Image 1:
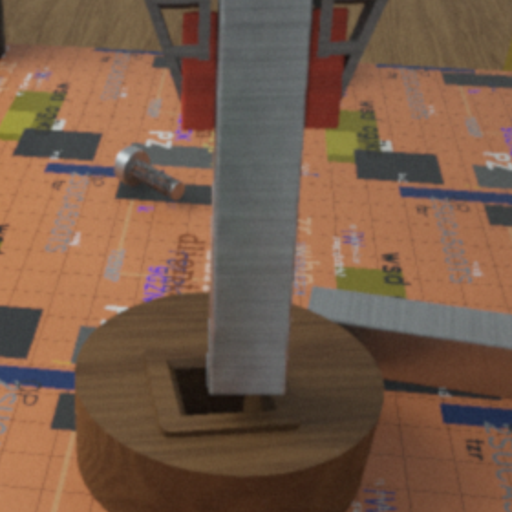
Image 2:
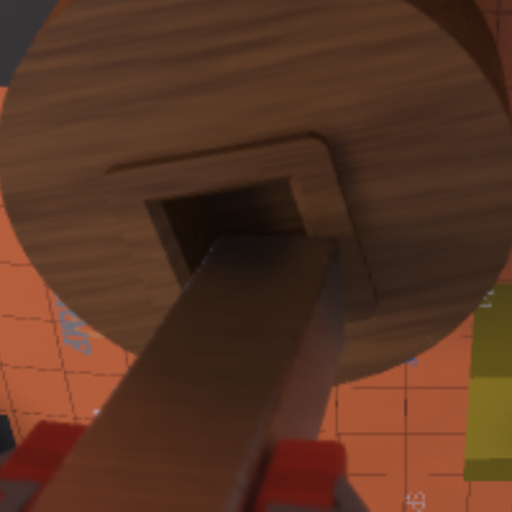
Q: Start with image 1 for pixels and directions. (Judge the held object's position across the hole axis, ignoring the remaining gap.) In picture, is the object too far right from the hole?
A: Yes
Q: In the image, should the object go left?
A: Yes
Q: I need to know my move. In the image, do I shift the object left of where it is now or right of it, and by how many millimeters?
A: Left of it, 7 mm
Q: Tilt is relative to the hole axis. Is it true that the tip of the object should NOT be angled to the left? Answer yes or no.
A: no
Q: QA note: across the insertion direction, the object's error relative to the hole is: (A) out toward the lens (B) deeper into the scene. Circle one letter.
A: A
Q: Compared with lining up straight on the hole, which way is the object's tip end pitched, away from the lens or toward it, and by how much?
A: Toward the lens, 18°
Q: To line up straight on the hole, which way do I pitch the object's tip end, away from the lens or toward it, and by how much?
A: Away from the lens, 18°
